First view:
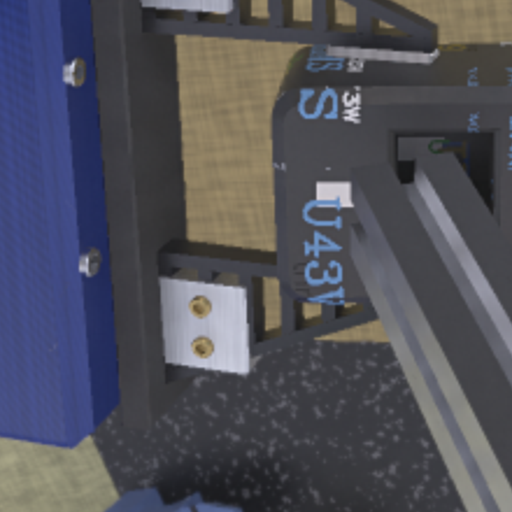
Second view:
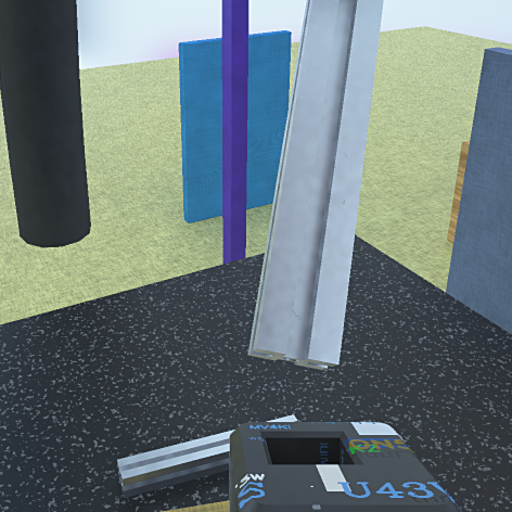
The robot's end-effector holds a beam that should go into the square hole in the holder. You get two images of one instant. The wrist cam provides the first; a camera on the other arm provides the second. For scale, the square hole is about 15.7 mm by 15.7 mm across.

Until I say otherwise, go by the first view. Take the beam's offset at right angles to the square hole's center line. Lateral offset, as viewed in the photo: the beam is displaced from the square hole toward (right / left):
Left

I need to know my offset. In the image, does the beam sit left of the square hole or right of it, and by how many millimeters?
Left of it, 6.4 mm

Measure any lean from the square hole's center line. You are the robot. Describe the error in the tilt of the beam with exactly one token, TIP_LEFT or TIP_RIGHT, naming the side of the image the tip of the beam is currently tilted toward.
TIP_LEFT

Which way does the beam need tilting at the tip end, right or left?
Right

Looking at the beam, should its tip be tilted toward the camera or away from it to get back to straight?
away

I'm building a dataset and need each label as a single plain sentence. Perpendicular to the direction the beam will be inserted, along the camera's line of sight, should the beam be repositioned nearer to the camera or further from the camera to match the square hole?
It should be repositioned further from the camera.
